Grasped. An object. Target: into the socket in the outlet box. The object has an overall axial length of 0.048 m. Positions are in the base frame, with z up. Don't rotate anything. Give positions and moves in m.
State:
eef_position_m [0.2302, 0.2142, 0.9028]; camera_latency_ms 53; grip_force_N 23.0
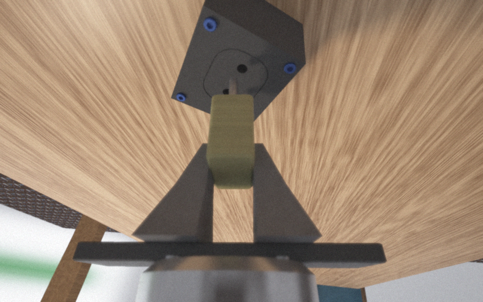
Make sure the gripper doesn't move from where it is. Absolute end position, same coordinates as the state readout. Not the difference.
[0.2302, 0.2142, 0.9028]
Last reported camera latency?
53 ms
